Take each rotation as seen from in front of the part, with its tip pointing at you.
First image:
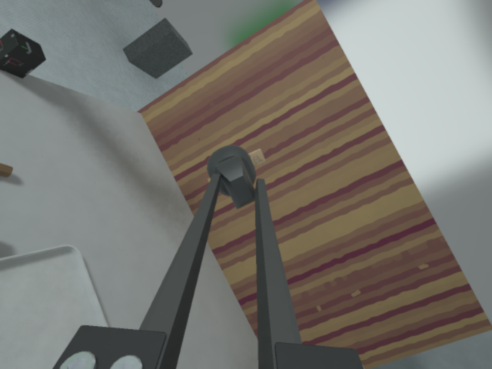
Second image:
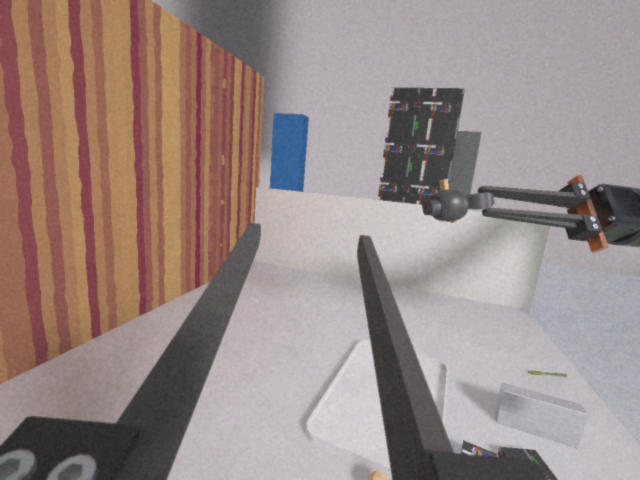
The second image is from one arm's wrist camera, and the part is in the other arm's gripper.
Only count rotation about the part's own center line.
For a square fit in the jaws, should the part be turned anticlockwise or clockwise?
Anticlockwise
